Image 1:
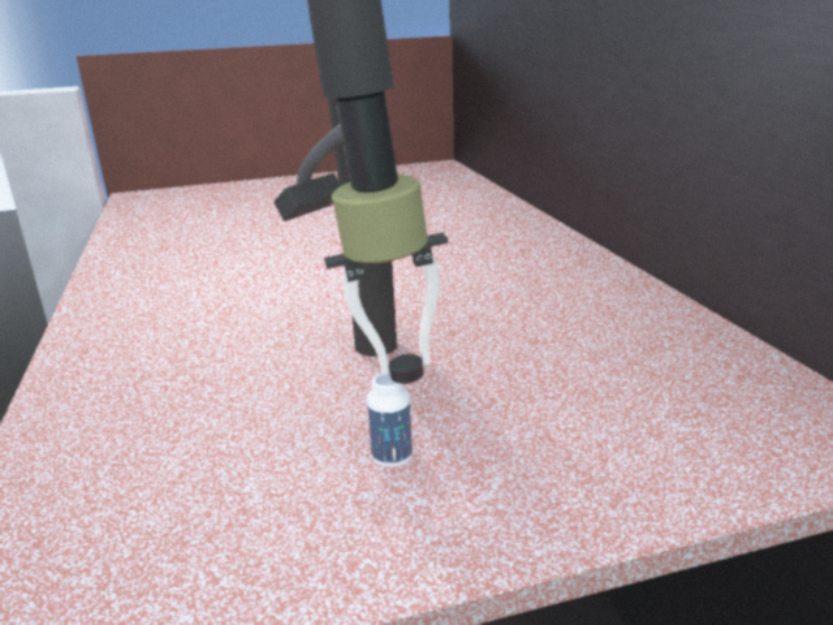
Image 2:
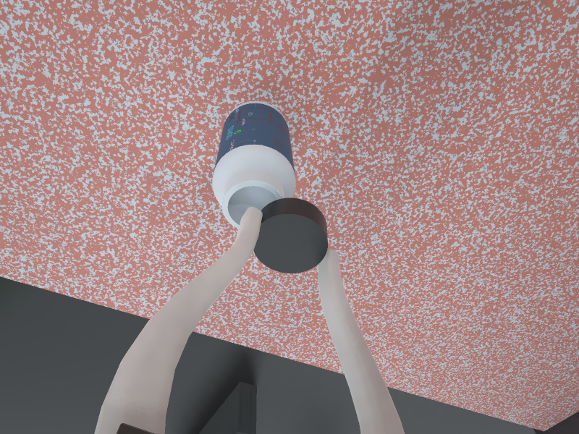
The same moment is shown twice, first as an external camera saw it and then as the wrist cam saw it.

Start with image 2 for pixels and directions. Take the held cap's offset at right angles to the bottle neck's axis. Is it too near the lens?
No
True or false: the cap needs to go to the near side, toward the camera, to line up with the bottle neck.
True
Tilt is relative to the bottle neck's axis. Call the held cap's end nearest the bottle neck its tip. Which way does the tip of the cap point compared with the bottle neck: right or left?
Right
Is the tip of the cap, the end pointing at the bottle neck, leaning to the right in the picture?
Yes
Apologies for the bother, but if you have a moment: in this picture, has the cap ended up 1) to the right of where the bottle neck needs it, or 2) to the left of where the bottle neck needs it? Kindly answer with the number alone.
1
